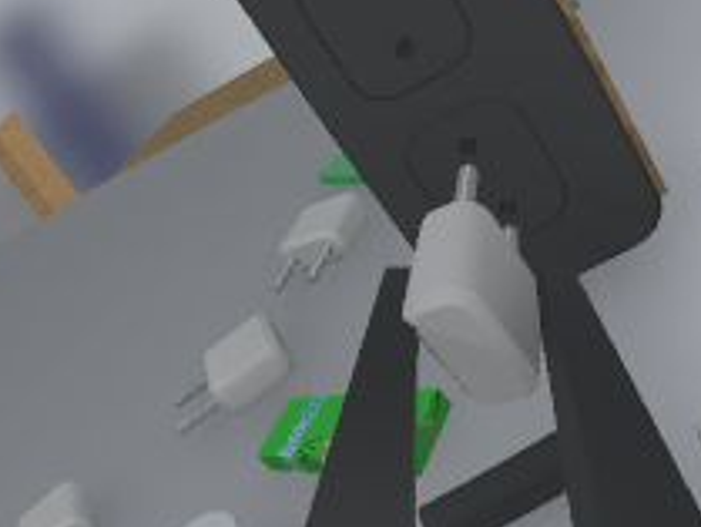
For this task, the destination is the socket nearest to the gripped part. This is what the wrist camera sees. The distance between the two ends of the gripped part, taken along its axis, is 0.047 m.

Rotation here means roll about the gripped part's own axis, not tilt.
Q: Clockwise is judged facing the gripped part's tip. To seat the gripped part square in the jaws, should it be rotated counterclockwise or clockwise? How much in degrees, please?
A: counterclockwise, 31.7 degrees
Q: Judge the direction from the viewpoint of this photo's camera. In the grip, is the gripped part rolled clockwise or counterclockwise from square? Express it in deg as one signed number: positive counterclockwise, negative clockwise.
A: 31.7
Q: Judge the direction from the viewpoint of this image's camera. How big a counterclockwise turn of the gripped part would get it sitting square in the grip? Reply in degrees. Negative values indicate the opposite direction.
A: -31.7
